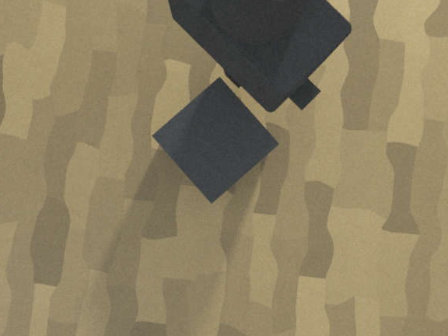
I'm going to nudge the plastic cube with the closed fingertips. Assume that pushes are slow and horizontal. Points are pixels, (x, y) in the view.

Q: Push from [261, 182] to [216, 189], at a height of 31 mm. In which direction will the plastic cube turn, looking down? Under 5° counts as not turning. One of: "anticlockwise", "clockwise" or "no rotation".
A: clockwise
